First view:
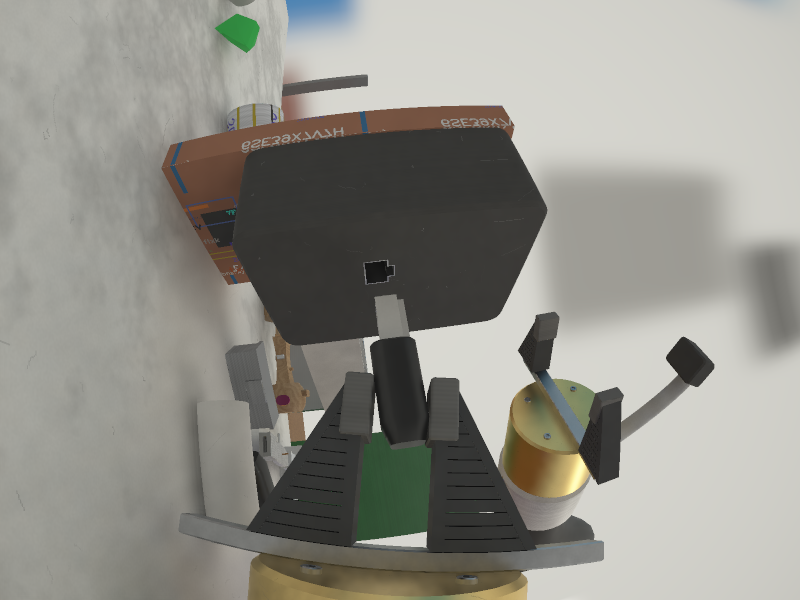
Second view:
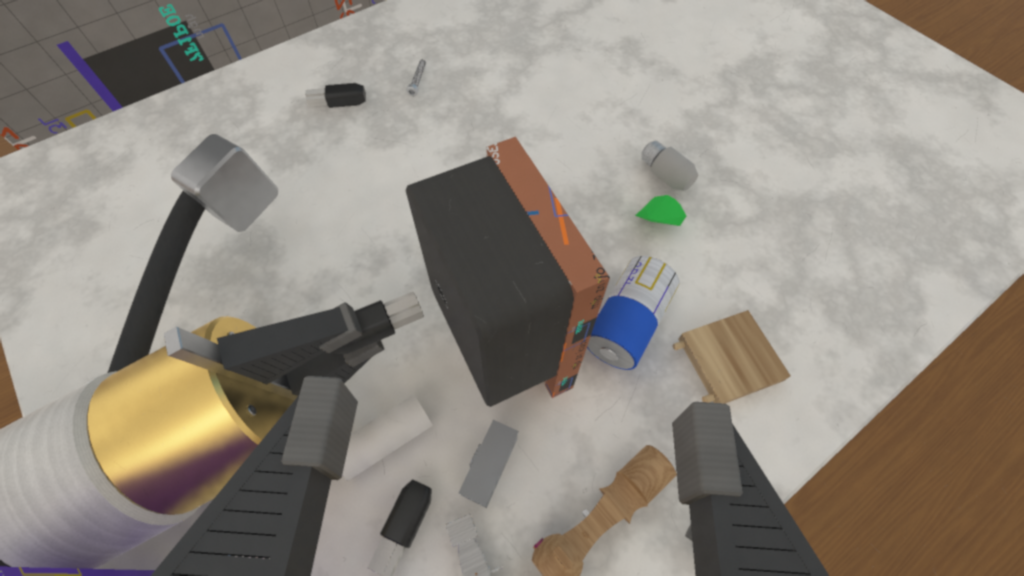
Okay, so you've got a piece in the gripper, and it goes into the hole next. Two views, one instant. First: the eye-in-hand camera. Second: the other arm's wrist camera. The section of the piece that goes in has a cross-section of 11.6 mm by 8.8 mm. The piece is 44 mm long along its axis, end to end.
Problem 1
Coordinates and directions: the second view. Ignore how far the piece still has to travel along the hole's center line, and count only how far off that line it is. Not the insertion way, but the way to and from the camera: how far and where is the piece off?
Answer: 1.7 mm too close to the camera

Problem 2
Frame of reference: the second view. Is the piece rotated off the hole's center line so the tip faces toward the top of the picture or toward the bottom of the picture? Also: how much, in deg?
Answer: 0°
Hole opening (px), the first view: [376, 272]
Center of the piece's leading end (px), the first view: [385, 304]
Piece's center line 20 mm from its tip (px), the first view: [394, 363]
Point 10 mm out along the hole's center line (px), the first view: [380, 298]
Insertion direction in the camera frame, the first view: [-0.15, -0.86, 0.49]
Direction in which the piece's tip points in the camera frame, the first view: [-0.15, -0.86, 0.49]
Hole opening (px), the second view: [441, 294]
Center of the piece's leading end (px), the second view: [419, 304]
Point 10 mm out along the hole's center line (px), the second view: [422, 302]
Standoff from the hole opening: 11.8 mm
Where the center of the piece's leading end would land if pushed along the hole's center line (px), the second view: [442, 294]
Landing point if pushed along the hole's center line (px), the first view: [380, 273]
